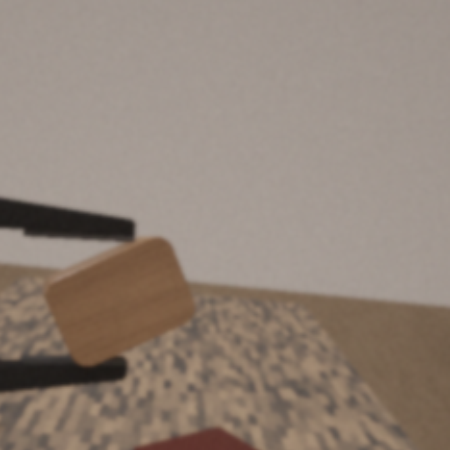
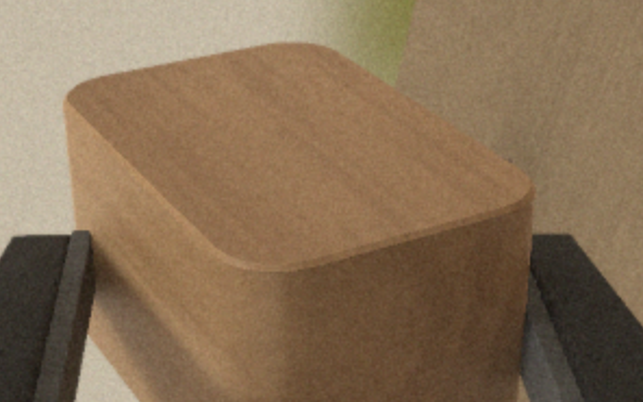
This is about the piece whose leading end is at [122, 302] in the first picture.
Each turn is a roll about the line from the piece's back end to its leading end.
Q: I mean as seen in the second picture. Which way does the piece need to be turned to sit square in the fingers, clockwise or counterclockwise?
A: Clockwise
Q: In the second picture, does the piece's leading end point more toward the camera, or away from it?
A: Toward
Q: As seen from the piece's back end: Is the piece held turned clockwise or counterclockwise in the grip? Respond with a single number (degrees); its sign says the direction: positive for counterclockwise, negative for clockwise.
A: -26
